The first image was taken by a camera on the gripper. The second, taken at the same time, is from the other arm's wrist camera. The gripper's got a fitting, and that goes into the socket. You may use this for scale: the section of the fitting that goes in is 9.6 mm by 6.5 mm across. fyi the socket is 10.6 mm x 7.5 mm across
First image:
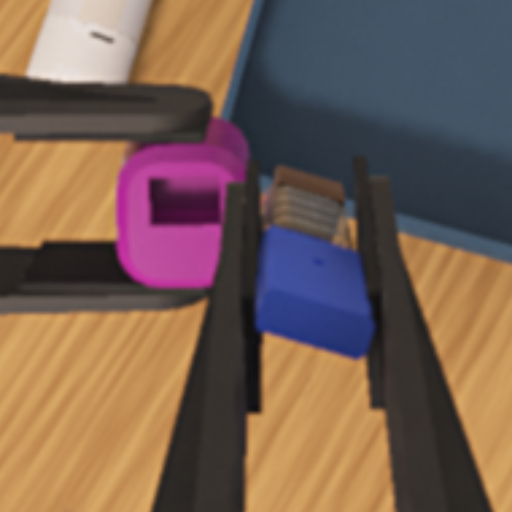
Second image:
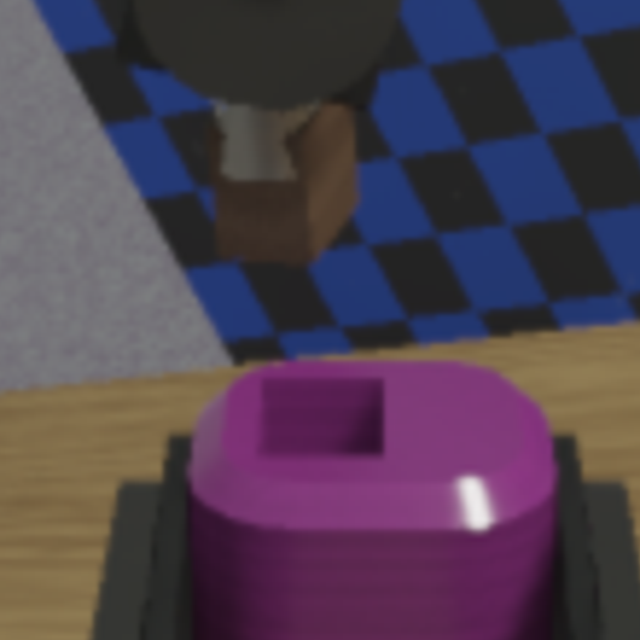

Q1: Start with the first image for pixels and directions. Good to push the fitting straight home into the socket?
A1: No. Swing the fitting's back end 4° further from the camera, pivoting on its tip. Twist it 18° anticlockwise, as seen from its back end. Move the fitting 17.3 mm to the left and 2.4 mm further from the camera. Then push it straight in.

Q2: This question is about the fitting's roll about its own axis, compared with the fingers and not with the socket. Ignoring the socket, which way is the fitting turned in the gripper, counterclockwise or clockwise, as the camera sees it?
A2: It's turned clockwise in the gripper.

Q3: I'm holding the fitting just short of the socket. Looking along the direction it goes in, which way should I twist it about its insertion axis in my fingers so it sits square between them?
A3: Counterclockwise
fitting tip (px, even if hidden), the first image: (303, 195)
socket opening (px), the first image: (184, 201)
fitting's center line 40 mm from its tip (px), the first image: (312, 297)
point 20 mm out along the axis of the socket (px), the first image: (178, 257)
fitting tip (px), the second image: (290, 232)
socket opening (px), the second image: (321, 416)
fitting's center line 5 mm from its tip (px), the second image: (284, 162)
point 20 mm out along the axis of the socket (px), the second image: (320, 104)
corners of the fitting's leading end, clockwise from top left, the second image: (269, 201), (356, 206), (312, 265), (222, 259)
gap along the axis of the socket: 4.6 mm
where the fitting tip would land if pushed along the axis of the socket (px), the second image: (291, 296)
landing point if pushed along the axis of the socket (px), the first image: (301, 183)

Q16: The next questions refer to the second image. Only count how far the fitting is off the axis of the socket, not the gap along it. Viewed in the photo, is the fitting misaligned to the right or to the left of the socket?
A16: Left

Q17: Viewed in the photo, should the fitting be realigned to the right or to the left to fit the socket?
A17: Right

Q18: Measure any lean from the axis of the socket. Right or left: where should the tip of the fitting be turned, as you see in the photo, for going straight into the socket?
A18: left
